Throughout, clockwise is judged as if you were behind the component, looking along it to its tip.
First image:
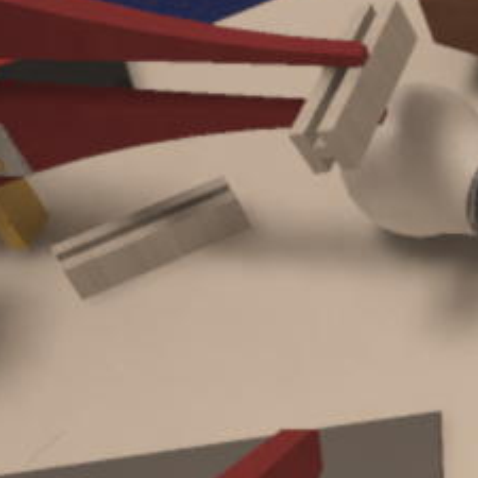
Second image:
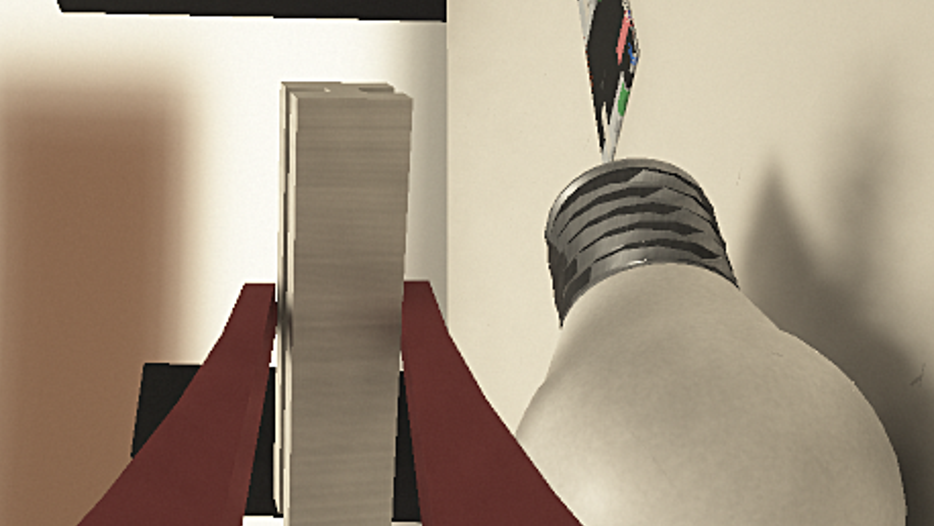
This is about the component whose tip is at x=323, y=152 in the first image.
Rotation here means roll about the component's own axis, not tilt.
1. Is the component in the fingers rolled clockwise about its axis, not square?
Yes
